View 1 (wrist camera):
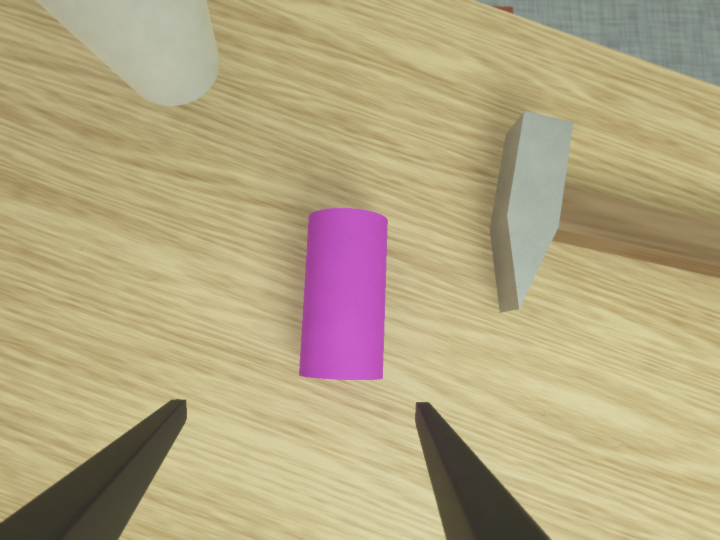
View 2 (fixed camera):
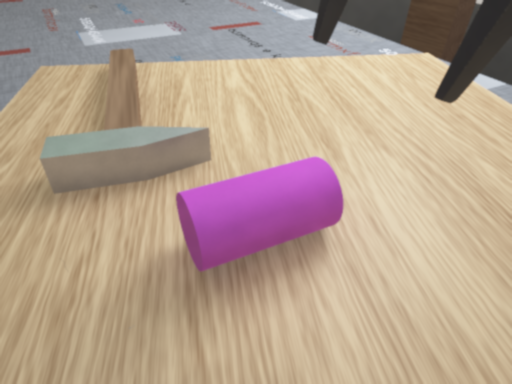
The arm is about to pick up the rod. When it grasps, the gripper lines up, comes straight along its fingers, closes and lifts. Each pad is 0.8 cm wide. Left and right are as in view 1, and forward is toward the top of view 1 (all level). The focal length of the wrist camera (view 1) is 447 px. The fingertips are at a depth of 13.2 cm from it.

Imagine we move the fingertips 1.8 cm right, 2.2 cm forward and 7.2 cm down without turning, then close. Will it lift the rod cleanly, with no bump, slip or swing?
Yes.

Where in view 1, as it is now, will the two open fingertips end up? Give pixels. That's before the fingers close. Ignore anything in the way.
(280, 337) and (425, 339)

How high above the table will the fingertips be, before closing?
1.6 cm
